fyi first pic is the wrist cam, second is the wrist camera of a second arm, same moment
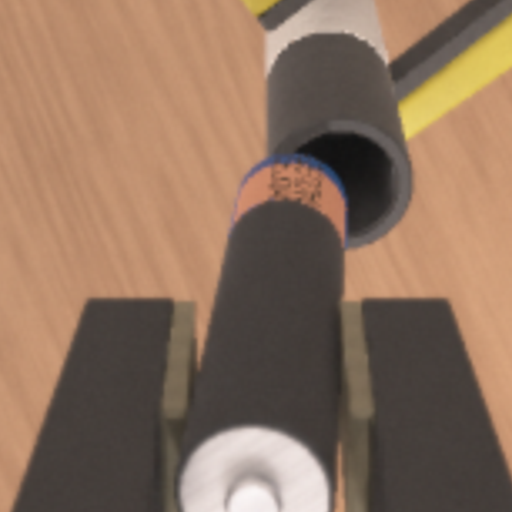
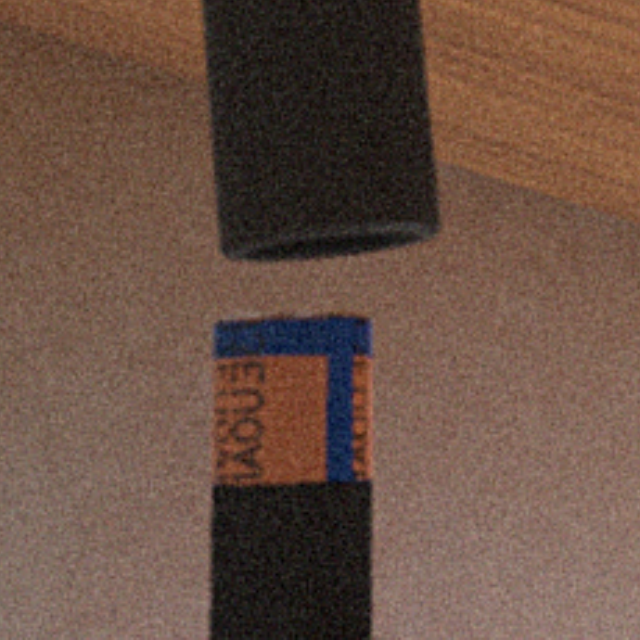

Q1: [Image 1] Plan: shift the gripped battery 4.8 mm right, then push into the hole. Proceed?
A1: No. Swing the gripped battery's tail end 4° right and 4° away from the camera, pivoting on its tip. Then make that move, and push it straight in.
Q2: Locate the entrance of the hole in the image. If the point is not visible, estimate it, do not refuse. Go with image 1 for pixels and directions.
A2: (339, 185)
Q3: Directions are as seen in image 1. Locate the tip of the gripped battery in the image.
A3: (291, 203)
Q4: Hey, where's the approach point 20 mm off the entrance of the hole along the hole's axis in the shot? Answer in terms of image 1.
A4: (352, 295)
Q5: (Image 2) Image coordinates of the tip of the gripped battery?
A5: (293, 317)
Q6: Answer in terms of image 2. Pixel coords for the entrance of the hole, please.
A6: (331, 246)
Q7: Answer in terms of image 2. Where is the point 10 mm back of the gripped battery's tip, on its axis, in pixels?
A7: (292, 471)
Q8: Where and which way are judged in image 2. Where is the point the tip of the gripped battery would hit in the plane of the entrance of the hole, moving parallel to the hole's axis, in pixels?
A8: (288, 257)
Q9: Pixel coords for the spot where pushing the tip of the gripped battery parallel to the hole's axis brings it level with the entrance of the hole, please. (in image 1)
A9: (291, 184)
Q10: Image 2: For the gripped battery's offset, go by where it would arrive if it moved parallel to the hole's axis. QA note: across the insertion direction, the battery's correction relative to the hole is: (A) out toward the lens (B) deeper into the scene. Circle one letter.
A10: A
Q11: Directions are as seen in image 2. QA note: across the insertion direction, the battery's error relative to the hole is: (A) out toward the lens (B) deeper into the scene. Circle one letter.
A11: B
